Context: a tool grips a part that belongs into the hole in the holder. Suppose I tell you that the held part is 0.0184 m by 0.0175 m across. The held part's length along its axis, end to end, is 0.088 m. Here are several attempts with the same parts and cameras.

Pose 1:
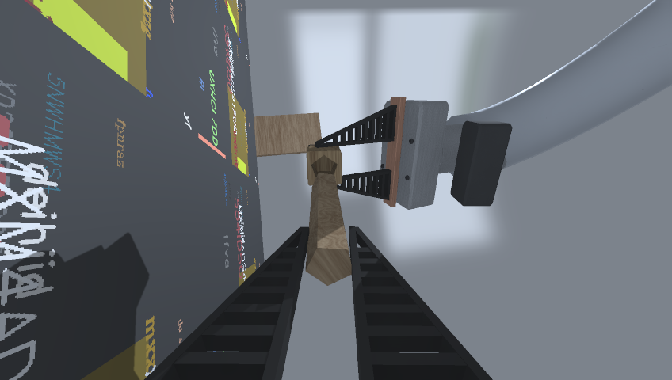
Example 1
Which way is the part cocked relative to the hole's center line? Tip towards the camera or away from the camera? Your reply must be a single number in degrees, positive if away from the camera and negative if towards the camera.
0
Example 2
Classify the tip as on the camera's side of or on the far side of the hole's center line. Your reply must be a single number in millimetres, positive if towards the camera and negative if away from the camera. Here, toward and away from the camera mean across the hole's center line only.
-4
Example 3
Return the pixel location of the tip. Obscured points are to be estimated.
[325, 184]
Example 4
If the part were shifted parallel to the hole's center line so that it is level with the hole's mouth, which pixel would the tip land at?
[324, 173]

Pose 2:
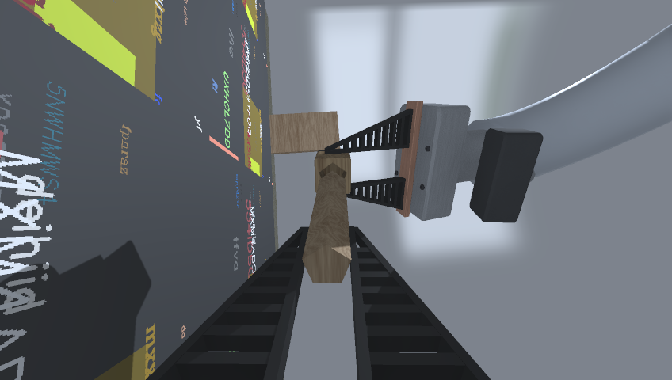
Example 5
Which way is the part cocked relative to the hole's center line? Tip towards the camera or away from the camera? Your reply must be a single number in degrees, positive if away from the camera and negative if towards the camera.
0
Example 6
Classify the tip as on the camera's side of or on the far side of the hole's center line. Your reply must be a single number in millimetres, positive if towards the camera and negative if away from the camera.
0
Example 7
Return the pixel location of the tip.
[332, 183]
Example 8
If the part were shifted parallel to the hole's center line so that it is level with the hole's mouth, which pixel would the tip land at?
[332, 176]

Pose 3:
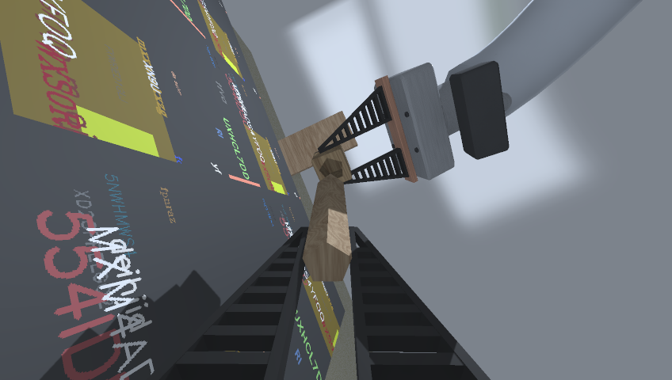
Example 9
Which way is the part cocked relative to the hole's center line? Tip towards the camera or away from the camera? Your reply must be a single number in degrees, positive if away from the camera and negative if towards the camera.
2
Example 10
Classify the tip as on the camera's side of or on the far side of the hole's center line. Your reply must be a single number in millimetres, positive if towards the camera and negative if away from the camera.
0
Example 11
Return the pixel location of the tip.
[330, 186]
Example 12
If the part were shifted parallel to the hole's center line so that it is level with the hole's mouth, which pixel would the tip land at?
[332, 170]

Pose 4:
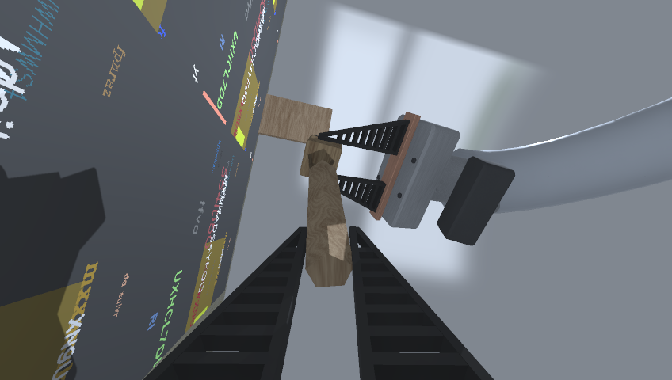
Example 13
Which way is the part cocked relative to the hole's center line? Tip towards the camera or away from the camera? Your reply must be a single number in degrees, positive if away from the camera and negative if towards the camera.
-6
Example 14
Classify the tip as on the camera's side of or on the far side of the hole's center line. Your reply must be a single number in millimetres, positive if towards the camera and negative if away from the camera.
0
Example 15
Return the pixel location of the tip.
[322, 172]
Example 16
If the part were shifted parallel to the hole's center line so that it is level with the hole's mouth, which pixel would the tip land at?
[324, 164]

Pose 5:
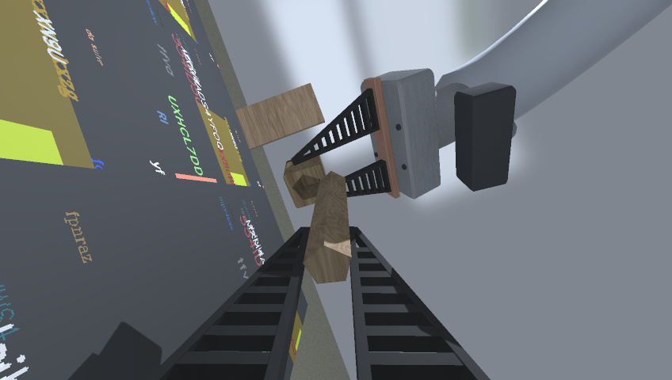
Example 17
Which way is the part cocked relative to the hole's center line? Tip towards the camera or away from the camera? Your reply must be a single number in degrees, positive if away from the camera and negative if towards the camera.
7
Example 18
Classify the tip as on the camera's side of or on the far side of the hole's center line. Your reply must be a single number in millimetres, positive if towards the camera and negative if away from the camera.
3
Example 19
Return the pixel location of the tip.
[333, 183]
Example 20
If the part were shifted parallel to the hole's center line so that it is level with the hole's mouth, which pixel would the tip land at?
[332, 182]

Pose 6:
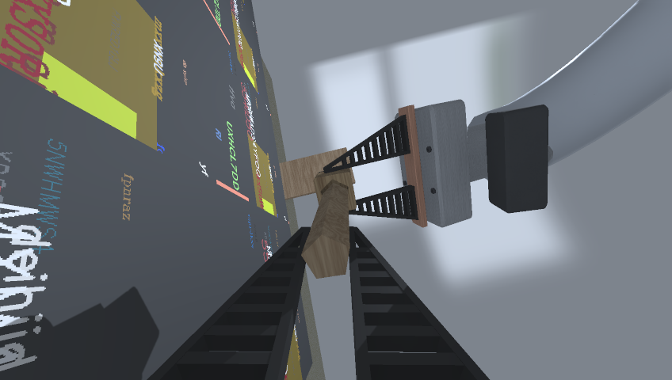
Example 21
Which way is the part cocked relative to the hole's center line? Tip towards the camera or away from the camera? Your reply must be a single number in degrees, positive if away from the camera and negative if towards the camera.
0
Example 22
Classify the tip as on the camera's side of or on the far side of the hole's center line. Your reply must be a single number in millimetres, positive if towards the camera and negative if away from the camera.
0
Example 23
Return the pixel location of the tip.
[336, 195]
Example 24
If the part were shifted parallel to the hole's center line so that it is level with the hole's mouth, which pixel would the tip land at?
[336, 194]

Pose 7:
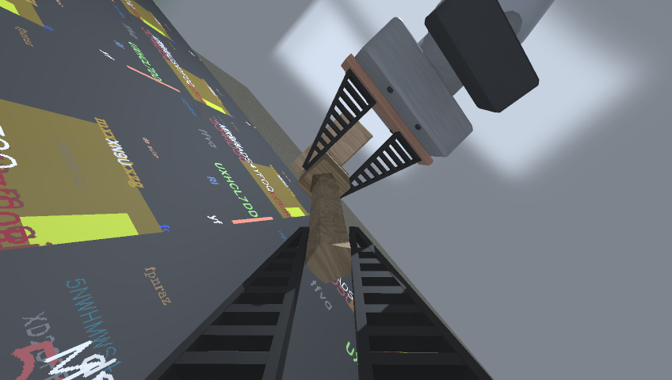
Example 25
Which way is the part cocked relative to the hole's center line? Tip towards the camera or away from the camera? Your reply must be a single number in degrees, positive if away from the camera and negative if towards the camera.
4
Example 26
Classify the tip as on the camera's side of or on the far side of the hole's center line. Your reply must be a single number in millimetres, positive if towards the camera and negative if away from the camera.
-1
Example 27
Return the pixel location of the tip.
[325, 188]
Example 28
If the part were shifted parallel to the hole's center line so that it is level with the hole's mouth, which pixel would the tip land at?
[325, 187]

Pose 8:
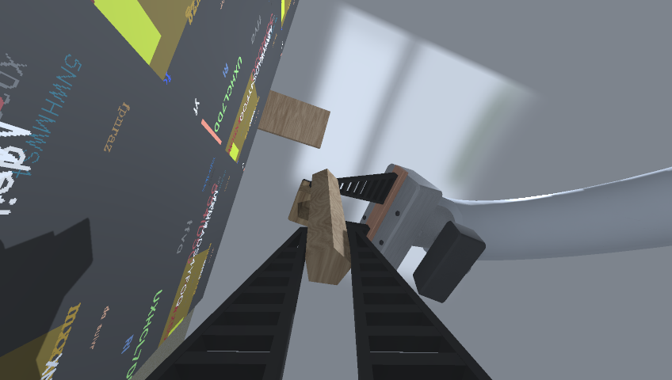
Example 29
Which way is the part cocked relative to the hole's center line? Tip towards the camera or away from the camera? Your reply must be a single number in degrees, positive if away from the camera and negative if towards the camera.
-1
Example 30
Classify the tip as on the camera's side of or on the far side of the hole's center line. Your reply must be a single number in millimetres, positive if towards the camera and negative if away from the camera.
34
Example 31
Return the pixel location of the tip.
[324, 180]
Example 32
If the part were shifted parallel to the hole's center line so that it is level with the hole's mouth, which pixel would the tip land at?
[325, 174]
